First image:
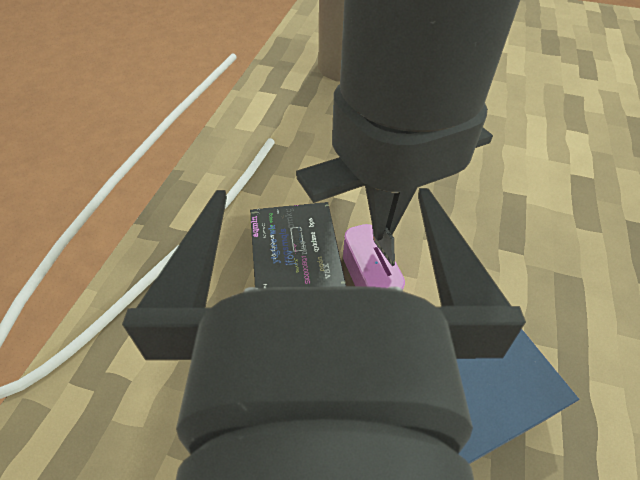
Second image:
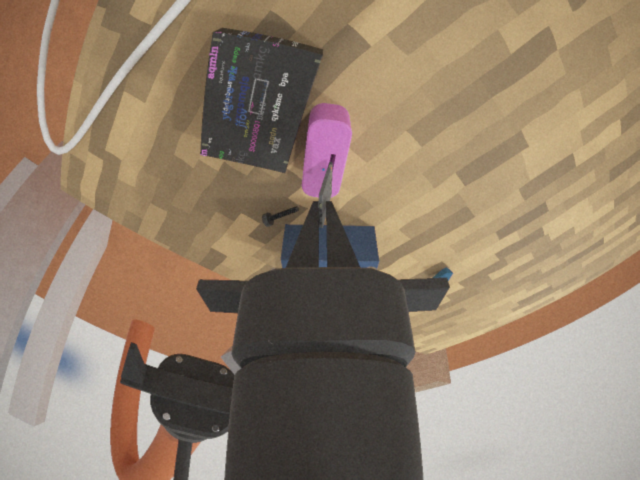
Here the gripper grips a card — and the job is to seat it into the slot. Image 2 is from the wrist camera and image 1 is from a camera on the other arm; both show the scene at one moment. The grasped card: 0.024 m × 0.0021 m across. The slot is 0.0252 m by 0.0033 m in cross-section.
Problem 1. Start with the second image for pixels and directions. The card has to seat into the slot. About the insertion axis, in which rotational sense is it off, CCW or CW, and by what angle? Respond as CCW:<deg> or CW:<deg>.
CCW:8

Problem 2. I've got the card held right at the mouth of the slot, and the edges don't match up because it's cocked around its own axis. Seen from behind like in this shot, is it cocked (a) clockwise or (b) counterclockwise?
b

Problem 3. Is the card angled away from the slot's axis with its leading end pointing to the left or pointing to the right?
right

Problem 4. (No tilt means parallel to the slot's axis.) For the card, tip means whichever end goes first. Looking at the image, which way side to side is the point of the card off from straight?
Right
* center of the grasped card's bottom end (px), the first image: [383, 253]
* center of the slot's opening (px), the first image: [382, 261]
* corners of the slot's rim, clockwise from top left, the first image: [373, 247], [377, 246], [392, 275], [387, 276]
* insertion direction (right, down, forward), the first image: [-0.01, 0.60, 0.80]
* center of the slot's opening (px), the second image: [330, 170]
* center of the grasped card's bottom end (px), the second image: [330, 178]
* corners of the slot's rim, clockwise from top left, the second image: [330, 153], [336, 154], [330, 185], [325, 184]
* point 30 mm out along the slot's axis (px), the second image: [330, 201]
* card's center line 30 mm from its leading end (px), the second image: [321, 210]
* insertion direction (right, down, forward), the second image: [0.02, -0.76, 0.64]
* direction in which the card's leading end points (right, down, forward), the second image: [0.20, -0.73, 0.65]
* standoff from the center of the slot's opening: 9 mm
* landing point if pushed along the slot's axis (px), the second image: [330, 169]
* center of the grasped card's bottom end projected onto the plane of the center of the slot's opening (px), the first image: [382, 260]

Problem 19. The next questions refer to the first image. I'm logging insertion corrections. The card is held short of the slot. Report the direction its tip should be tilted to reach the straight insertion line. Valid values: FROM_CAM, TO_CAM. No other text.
TO_CAM

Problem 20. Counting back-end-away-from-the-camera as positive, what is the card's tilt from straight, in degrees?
-6 degrees
